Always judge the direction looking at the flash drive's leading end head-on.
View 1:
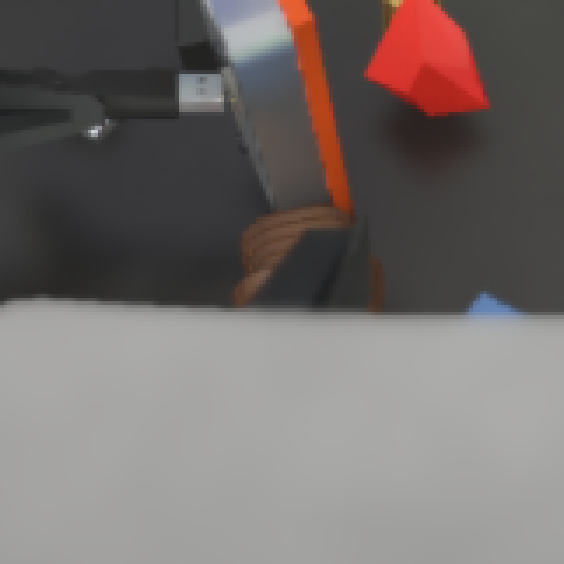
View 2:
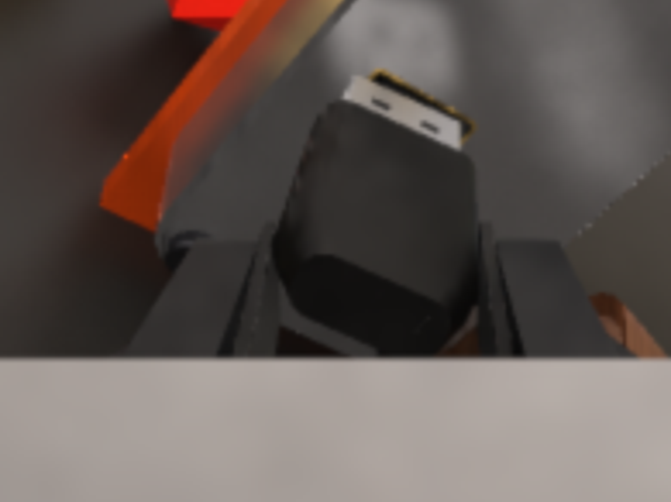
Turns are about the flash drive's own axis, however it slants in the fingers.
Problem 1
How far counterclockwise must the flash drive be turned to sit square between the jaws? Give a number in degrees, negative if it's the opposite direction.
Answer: -25
